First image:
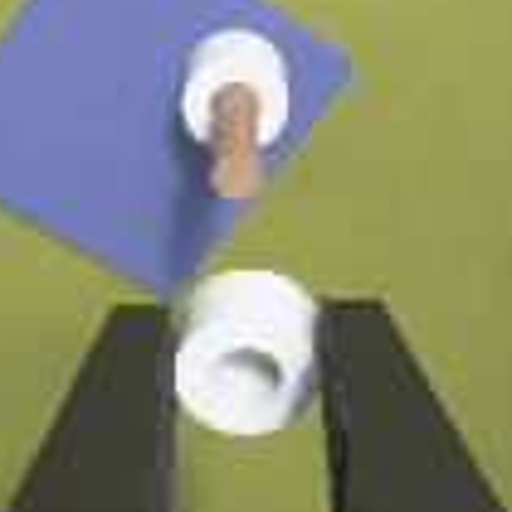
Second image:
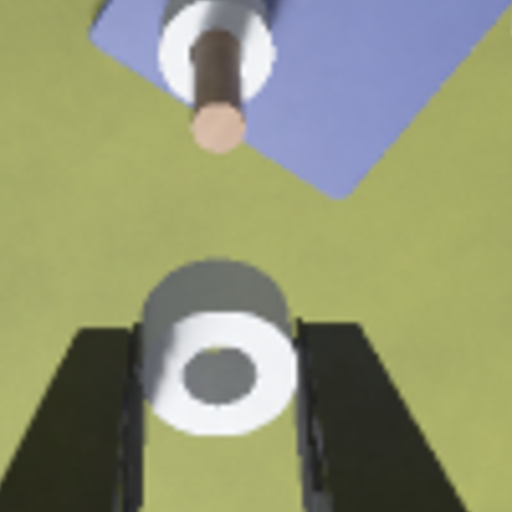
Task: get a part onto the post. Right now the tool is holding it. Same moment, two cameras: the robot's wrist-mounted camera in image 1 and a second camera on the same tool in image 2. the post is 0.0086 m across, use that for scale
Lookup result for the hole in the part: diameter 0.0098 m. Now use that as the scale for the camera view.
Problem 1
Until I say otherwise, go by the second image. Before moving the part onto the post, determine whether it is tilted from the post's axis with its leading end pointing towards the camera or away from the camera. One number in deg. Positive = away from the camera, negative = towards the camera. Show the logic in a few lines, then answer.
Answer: If it were straight, the part would be seen about 34° from end-on
It's seen about 35° from end-on
Its back end leans 35 - 34 = 1° away from the camera, so its leading end points towards the camera
=> -1
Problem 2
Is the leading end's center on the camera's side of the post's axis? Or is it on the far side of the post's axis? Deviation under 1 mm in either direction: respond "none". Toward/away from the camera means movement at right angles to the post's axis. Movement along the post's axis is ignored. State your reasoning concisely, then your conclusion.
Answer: The second image: leading end at (214, 321), post at (218, 128)
The first image: leading end at (249, 327), post at (236, 178)
Let g be the gap along the axis, d the offset away from the second image's camera, and s the offset to the right in the second image
s ≈ -1.4 mm
In the second image it looks 25.5 mm out along the axis: 0.44 g + 0.9 d + 0.01 s = 25.5
In the first image it looks 21.6 mm out along the axis: 0.48 g - 0.88 d + 0.01 s = 21.6
Solving: g = 51.2 mm, d = 3.3 mm
=> far side
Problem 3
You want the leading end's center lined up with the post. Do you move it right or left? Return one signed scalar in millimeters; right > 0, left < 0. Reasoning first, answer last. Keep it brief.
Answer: Leading end at (214, 321), post at (218, 128)
Gap along the axis ≈ 51.1 mm
Pushed straight on, it lands at (210, 147)
Its miss has a component of 8.7 px left
Scale that way ≈ 6.12 px/mm
Offset = 8.7 / 6.12 = 1.4 mm
=> 1.4
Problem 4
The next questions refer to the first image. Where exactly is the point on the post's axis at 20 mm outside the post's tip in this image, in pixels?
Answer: (238, 236)
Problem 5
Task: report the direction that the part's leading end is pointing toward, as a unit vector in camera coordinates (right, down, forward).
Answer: [0.03, -0.62, 0.79]
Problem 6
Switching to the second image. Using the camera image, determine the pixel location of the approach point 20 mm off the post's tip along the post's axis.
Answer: (220, 187)
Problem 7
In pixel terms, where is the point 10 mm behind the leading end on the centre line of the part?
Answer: (218, 365)
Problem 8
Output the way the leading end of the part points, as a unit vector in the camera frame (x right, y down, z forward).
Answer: [-0.05, -0.65, 0.76]
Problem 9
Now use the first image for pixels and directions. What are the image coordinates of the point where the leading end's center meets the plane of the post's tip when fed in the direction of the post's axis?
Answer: (244, 161)
